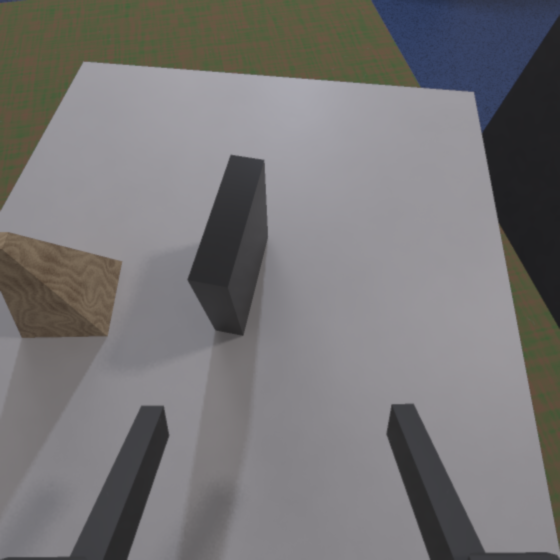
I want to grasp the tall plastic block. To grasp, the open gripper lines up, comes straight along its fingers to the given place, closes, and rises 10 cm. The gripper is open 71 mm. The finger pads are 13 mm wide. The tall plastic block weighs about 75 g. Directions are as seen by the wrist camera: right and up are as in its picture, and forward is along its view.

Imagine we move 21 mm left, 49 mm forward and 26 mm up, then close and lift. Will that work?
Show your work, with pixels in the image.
Open fingertips: [157, 320] and [310, 320]
Their height above the table: 44 mm
Way in: clear.
Between the pads: nothing. They close 2 mm short of it.
Answer: No.

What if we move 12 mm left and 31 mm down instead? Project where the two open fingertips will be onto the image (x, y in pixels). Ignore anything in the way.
[129, 513] and [349, 511]

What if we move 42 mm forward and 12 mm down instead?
[198, 408] and [358, 407]
